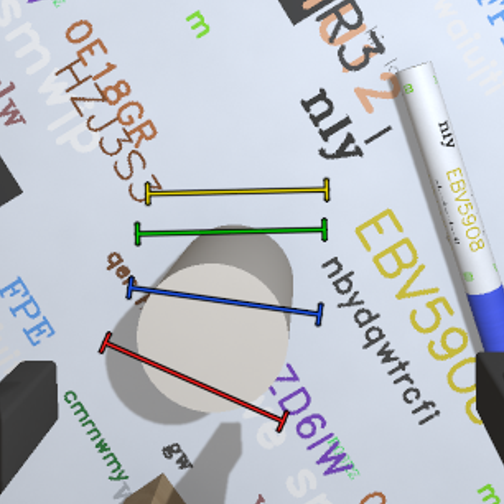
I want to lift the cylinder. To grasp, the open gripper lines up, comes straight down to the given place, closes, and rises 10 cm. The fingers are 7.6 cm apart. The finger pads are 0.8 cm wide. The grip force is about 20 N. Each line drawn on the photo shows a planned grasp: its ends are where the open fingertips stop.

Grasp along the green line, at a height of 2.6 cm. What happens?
It slips out as the fingers close.
